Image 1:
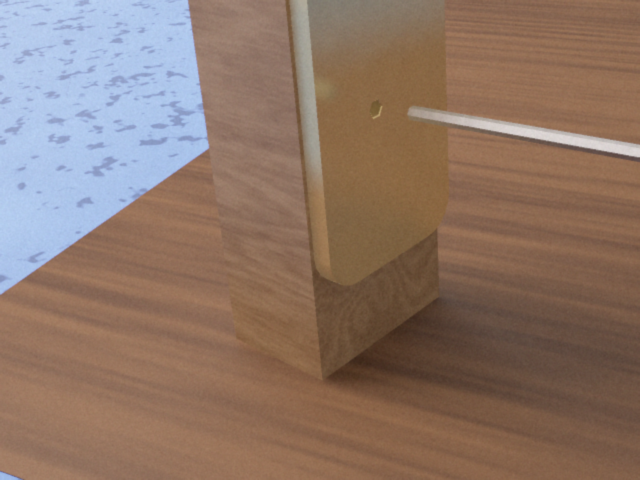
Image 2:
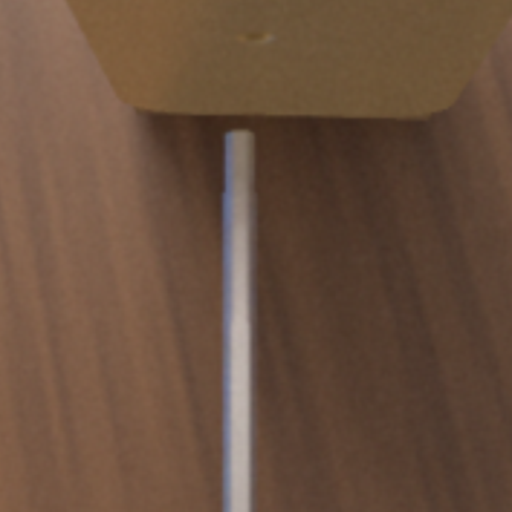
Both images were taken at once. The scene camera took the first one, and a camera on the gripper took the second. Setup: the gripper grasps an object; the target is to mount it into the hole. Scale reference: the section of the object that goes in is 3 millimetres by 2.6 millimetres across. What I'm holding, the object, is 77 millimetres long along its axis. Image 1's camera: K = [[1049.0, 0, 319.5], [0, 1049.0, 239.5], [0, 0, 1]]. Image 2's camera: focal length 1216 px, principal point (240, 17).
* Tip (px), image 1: (411, 112)
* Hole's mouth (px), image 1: (375, 109)
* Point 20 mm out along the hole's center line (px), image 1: (451, 128)
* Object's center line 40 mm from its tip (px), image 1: (587, 144)
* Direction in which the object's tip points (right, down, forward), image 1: [-0.75, -0.22, 0.63]
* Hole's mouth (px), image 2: (255, 37)
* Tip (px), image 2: (240, 133)
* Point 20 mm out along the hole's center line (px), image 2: (251, 229)
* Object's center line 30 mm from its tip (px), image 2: (240, 448)
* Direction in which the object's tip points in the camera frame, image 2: [0.00, -0.94, 0.33]
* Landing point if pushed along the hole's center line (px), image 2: (242, 32)
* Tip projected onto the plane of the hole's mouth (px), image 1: (371, 102)
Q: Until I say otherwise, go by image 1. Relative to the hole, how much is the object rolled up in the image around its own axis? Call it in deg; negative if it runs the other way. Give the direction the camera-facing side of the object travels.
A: 1
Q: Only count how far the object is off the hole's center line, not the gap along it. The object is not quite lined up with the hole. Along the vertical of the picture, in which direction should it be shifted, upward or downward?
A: Downward
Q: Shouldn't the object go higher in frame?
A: No
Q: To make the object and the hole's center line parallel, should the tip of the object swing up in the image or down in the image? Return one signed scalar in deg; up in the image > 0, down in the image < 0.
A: 3
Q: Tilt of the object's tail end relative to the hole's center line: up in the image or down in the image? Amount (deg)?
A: Up, 3°
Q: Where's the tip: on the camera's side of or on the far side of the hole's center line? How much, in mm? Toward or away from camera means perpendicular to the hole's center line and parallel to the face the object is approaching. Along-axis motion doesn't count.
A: Camera's side, 2.0 mm
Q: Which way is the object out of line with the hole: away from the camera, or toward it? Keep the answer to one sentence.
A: It is out of line toward the camera.
